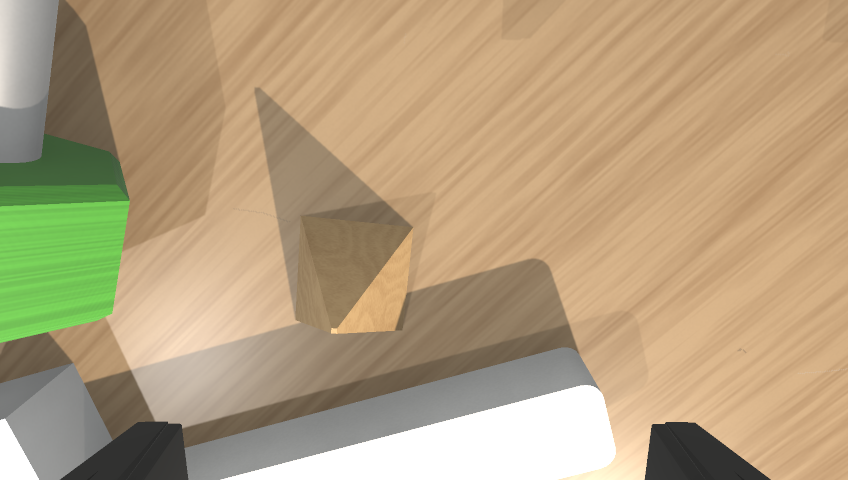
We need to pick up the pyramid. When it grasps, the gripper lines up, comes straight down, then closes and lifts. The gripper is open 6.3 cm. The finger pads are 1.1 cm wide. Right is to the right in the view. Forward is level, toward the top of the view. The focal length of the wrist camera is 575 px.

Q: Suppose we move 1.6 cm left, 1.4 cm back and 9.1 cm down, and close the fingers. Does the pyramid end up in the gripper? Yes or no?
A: Yes

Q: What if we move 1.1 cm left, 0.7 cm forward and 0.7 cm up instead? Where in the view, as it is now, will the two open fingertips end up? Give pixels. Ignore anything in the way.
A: [72, 442] and [586, 442]

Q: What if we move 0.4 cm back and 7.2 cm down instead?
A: [296, 296] and [539, 296]

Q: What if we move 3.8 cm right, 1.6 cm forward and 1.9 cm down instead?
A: [457, 297] and [845, 298]

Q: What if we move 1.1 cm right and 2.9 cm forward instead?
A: [252, 256] and [759, 257]

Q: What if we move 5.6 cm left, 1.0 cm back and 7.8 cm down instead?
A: [96, 306] and [328, 306]

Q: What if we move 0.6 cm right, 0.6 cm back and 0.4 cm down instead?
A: [244, 476] and [672, 476]
